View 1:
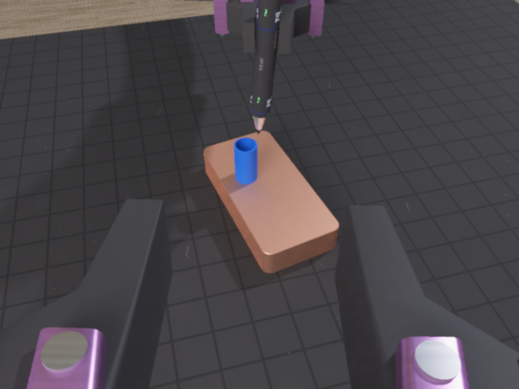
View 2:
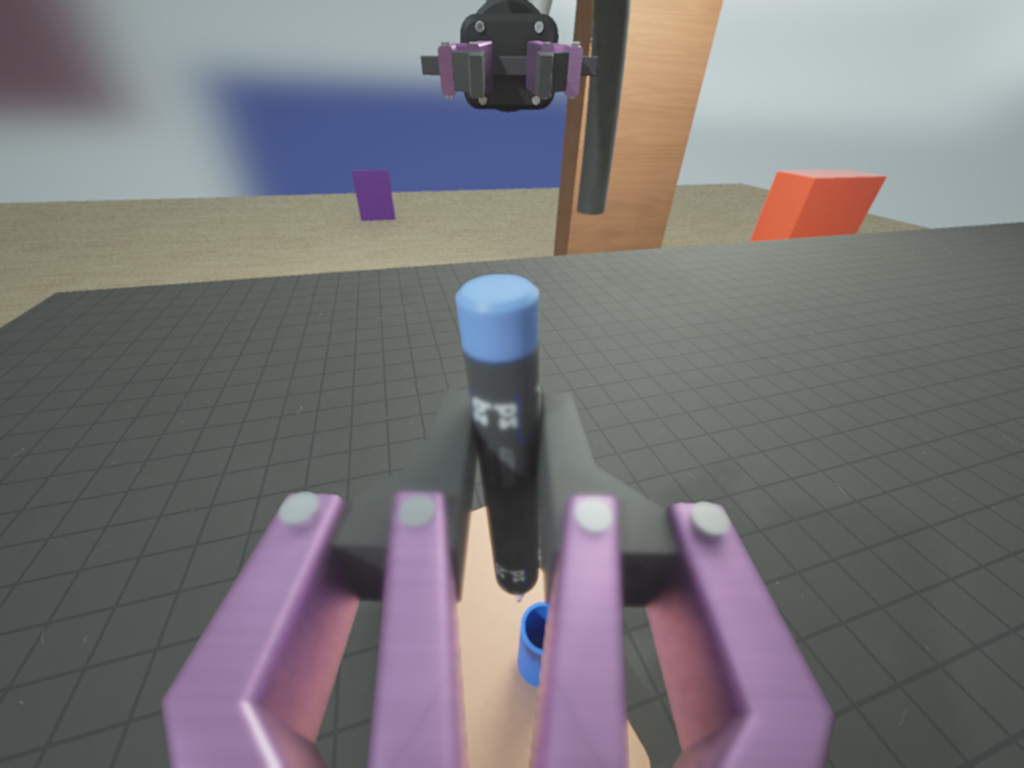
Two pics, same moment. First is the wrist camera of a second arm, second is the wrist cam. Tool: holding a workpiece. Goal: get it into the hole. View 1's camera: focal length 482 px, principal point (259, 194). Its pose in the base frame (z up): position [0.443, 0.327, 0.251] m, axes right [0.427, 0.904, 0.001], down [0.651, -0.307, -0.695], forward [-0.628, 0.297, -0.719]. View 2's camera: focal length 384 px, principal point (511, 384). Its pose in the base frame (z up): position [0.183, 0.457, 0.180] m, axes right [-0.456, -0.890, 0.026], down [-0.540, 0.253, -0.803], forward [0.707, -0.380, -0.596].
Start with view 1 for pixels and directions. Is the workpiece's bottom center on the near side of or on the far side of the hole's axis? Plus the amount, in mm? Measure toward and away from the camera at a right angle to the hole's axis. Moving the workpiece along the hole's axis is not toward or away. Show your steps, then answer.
View 1: bottom at (258, 133), hole at (245, 145)
View 2: bottom at (519, 600), hole at (544, 626)
Let g be the gap along the axis, d the offset away from view 1's camera, and s the offset to the right in view 1
s ≈ 8.3 mm
In view 1 it looks 6.9 mm out along the axis: 0.76 g + 0.64 d - 0.01 s = 6.9
In view 2 it looks 4.6 mm out along the axis: 0.37 g - 0.88 d - 0.29 s = 4.6
Solving: g = 11.7 mm, d = -3.0 mm
Answer: near side, 3.0 mm
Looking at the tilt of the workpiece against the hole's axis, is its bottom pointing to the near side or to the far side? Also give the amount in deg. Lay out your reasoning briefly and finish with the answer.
Bottom at (258, 133)
50 mm back along its center line: (264, 62)
If it were straight, that would be at (258, 62)
The difference has a component of 0.0 px to the near side
At about 0.96 px/mm, that's 0.0 / 0.96 = 0.0 mm
Its top leans asin(0.0 / 50) = 0° that way
Answer: 0 degrees
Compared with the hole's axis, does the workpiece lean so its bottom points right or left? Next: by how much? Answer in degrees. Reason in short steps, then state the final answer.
Bottom at (258, 133)
50 mm back along its center line: (264, 62)
If it were straight, that would be at (258, 62)
The difference has a component of 6.4 px right
At about 1.81 px/mm, that's 6.4 / 1.81 = 3.5 mm
Its top leans asin(3.5 / 50) = 4° that way, so its bottom points left
Answer: left, 4 degrees
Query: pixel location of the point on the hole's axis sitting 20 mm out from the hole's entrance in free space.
(244, 120)
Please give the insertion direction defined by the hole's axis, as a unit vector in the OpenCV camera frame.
[0.00, 0.69, 0.72]
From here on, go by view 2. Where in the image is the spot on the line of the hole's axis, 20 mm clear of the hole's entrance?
(550, 596)
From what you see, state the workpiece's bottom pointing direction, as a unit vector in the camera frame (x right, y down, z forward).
[0.04, 0.80, 0.60]
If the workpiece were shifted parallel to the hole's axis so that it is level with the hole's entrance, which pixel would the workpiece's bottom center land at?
(517, 617)
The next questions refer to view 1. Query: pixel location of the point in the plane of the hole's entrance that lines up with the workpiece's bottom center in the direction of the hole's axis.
(258, 147)
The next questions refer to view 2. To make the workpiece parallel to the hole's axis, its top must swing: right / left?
right
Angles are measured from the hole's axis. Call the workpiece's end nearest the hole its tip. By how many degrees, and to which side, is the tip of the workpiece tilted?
4° to the right
